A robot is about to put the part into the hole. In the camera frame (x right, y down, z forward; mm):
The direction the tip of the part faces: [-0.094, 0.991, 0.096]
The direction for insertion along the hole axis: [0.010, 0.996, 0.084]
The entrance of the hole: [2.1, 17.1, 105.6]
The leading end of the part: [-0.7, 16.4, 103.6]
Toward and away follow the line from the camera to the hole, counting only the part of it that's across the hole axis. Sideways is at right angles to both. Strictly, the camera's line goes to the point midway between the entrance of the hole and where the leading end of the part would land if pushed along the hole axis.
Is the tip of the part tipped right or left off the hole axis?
left
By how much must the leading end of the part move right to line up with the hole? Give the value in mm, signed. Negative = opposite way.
+2.8
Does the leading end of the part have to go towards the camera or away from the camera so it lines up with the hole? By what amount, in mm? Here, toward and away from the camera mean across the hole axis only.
away, 2.0 mm
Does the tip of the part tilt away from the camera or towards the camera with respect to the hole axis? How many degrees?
away, 1°
